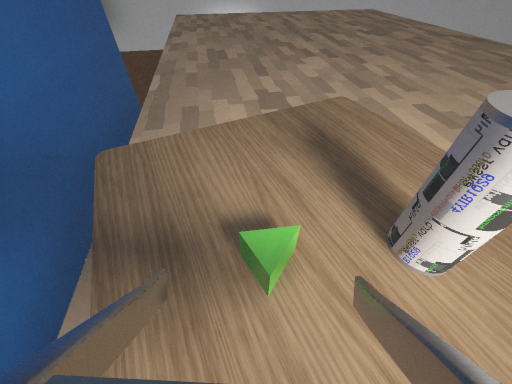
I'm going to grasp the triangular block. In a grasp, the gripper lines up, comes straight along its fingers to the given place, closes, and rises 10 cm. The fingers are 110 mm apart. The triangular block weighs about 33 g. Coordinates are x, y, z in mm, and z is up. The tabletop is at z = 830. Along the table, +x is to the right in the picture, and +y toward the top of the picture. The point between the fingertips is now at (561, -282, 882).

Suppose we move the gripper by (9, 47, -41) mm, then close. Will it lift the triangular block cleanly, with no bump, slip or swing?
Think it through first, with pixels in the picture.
Open fingertips: (205, 249) and (332, 253)
Their height above the table: 11 mm
Way in: clear.
The fingers overlap it by 42 mm from their tips.
Width at the pads: 46 mm
Once gripped, the pads press on it about 15° from head-on.
Weight: about 33 g
Center of mass: (269, 255)
The pads can hold that.
Answer: Yes.

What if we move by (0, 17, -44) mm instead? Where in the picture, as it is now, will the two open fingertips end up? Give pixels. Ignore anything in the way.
(188, 285) and (329, 291)

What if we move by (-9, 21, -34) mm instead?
(175, 275) and (319, 280)

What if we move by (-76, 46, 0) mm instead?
(82, 221) and (230, 226)

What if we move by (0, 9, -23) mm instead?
(180, 285) and (339, 291)

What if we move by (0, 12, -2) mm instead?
(173, 266) and (347, 272)

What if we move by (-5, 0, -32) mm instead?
(173, 302) and (332, 309)

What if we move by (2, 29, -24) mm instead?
(189, 258) and (335, 264)

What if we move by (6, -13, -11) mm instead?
(176, 314) and (365, 322)
